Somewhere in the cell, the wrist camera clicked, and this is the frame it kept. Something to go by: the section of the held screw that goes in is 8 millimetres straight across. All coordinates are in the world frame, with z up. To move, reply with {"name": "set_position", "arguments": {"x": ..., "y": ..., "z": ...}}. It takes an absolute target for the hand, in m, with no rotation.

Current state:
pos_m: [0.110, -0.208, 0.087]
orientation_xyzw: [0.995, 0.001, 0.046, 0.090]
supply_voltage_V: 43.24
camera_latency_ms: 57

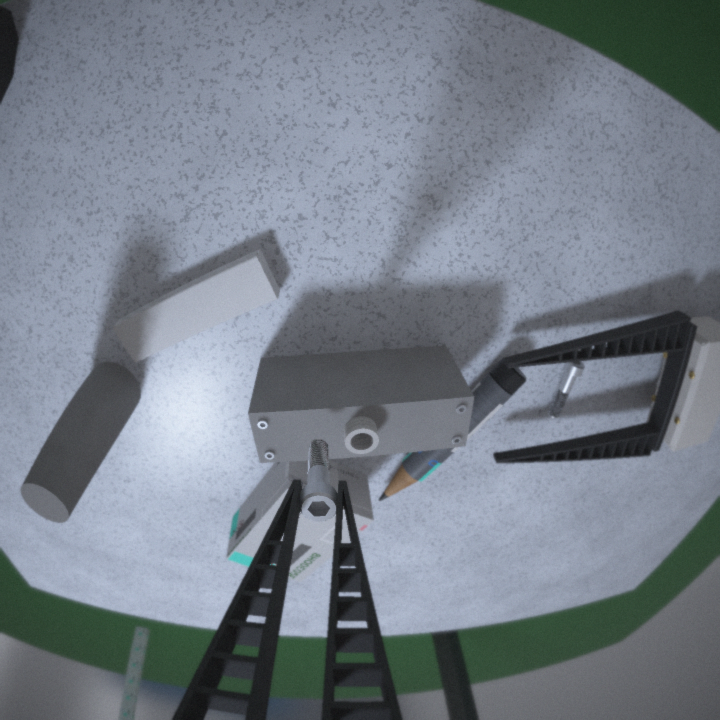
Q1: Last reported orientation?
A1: [0.995, 0.001, 0.046, 0.090]

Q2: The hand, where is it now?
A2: [0.110, -0.208, 0.087]
